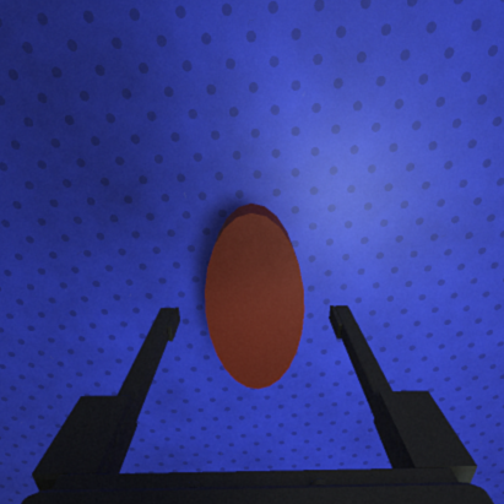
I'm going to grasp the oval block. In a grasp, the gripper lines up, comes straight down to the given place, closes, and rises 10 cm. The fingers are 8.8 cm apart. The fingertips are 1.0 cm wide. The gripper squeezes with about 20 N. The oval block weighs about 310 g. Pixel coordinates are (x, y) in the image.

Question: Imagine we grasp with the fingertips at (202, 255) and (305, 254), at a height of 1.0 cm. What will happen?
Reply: It's held firmly, and lifts cleanly.
